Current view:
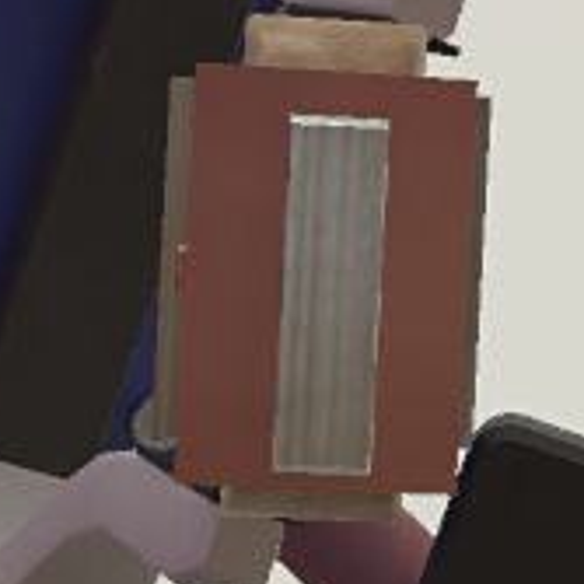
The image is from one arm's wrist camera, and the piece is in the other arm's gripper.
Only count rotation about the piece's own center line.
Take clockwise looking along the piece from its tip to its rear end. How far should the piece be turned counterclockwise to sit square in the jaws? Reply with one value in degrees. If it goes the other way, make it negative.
-16
